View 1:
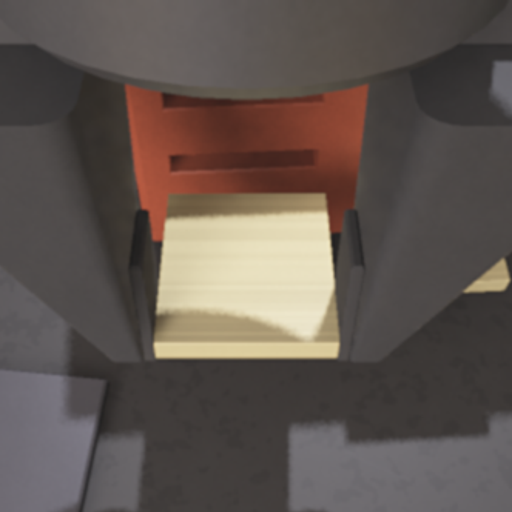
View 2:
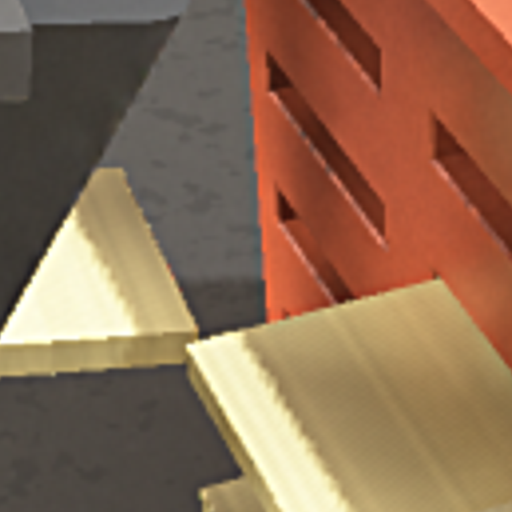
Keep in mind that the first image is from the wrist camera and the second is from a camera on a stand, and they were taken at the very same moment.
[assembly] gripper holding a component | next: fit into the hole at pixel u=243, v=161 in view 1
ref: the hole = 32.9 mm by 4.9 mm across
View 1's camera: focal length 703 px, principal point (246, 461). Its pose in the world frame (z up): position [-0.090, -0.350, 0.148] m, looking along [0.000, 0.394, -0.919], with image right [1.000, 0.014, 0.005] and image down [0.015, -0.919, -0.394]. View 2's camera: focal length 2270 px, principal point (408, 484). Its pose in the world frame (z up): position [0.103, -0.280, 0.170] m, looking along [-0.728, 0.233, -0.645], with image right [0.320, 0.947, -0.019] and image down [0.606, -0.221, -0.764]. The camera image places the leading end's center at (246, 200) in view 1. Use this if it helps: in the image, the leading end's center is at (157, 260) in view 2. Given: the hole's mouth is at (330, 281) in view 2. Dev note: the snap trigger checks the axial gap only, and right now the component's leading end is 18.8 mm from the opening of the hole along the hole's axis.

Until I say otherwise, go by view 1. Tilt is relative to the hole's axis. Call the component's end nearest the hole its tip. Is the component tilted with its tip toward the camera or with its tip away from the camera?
It's tilted 10.2° with its tip away from the camera.
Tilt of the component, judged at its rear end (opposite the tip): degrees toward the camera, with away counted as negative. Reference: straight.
10.2°
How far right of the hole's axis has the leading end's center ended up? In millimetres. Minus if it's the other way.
0
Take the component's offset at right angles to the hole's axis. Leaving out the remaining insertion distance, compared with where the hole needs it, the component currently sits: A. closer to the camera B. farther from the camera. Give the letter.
A
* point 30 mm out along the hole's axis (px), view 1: (252, 269)
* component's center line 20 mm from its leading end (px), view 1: (246, 267)
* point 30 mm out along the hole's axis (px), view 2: (63, 350)
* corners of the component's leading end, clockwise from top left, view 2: (121, 167), (199, 330), (196, 361), (119, 198)
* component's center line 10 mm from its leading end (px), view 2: (62, 266)
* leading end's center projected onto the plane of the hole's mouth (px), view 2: (325, 218)
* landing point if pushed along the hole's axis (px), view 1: (241, 133)
